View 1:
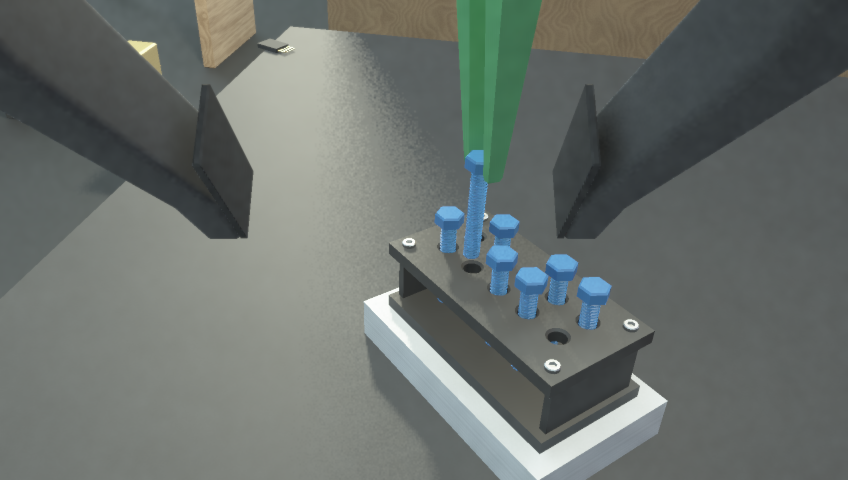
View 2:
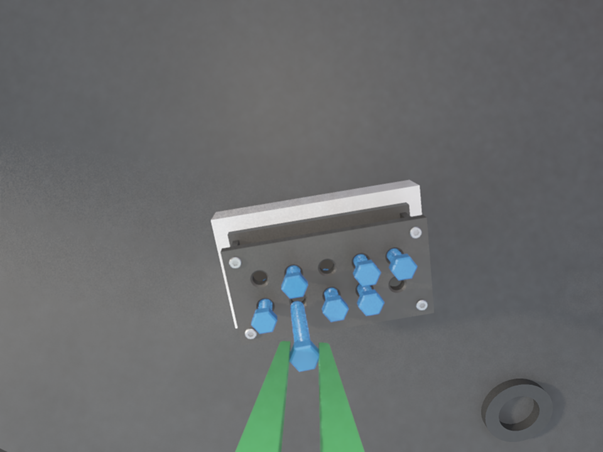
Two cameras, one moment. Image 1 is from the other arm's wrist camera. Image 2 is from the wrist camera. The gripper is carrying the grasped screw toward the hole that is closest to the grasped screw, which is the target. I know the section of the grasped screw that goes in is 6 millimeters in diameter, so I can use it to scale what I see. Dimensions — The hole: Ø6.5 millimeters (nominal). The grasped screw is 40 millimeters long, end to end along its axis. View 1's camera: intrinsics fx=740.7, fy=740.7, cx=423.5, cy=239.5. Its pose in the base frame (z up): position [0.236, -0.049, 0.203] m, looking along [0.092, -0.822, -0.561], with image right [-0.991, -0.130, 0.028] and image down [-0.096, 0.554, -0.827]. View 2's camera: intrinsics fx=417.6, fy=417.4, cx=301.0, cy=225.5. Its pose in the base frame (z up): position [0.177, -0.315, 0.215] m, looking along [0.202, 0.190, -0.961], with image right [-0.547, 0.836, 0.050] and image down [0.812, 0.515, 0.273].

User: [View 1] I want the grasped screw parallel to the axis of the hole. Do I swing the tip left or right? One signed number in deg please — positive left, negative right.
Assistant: -1
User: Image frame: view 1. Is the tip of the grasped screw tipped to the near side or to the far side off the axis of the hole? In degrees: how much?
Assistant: 1° to the far side
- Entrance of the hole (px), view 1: (472, 266)
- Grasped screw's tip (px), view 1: (471, 254)
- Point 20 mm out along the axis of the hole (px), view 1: (476, 219)
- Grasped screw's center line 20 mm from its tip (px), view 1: (476, 207)
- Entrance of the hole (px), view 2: (298, 300)
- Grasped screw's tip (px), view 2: (297, 307)
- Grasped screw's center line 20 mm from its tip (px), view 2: (300, 330)
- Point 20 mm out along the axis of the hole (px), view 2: (300, 323)
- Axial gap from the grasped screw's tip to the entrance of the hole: 4.9 mm
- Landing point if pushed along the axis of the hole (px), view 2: (296, 301)
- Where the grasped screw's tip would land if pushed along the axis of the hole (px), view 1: (470, 265)
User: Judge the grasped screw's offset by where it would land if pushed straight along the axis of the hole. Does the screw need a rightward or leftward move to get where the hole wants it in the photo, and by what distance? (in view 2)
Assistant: Rightward, 0.8 mm
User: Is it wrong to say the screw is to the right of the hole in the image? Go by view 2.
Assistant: Yes
